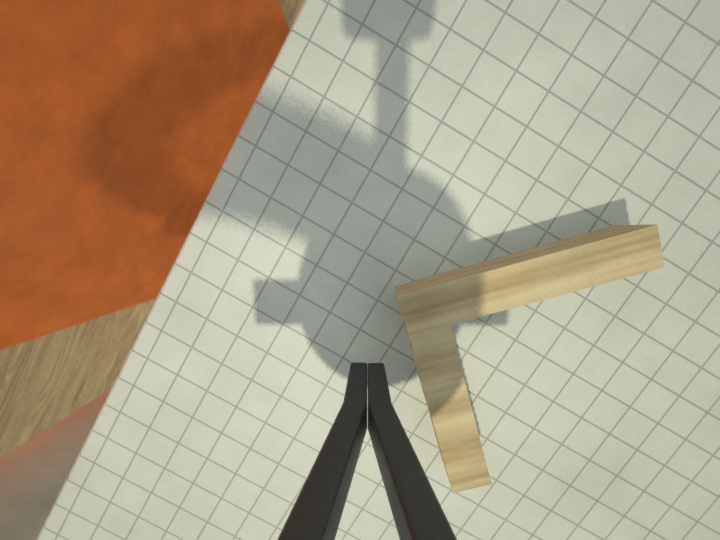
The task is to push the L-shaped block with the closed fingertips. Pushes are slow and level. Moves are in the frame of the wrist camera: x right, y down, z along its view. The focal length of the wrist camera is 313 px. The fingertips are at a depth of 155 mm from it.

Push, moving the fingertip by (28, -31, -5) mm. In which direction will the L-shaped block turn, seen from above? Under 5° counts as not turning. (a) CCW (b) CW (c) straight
b
